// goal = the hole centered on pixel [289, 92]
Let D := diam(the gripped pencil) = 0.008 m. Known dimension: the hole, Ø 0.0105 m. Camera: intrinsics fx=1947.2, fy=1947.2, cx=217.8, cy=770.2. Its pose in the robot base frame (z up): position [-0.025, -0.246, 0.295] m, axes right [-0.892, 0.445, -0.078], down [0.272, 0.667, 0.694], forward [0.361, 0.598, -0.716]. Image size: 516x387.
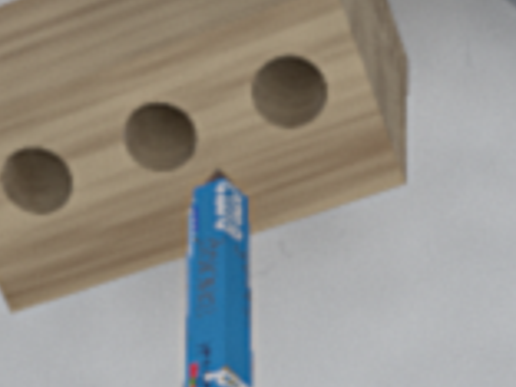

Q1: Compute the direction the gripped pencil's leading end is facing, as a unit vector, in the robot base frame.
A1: [0.09, 0.00, -1.00]
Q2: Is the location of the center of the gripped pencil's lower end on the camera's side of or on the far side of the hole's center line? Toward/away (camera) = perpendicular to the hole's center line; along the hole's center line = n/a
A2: far side
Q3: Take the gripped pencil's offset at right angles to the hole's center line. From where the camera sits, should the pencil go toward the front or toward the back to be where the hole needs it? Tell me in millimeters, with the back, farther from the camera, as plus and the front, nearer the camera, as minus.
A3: -3.6 mm
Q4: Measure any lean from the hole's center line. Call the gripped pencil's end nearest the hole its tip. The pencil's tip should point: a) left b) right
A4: b
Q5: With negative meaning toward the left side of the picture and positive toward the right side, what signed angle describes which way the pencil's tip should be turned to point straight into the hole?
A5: +4°
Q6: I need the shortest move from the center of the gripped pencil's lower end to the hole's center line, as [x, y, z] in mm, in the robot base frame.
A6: [-8.6, 1.4, 0.0]
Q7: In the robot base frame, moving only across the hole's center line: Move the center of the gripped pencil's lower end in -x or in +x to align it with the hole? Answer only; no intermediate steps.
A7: -x
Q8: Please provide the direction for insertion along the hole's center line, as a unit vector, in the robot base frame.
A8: [0.00, 0.00, -1.00]
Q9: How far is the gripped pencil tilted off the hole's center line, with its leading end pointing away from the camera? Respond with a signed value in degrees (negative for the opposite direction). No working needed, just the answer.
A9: 3
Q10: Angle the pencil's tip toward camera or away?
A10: toward
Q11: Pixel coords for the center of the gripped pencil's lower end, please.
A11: x=218, y=171
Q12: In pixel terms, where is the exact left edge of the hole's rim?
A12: x=251, y=86
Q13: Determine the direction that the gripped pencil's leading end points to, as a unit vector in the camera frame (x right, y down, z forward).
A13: [0.00, -0.66, 0.75]
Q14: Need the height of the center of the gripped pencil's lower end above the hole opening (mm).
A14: 18.4 mm
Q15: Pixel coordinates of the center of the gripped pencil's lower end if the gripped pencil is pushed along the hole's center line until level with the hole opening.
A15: x=228, y=108
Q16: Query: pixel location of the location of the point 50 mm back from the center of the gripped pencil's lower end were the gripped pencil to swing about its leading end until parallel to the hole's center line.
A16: x=183, y=382
